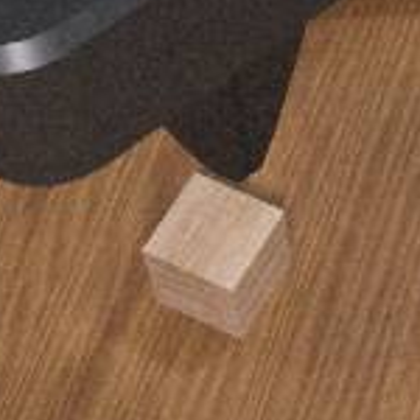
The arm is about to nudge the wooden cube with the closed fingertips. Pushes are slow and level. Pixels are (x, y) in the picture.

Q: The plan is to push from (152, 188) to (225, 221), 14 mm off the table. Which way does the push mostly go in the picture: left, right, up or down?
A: right

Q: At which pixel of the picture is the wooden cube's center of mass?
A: (219, 256)

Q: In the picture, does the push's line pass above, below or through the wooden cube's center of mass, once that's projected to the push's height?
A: Above it

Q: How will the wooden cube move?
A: It slides, and turns clockwise by about 25° (seen from above).
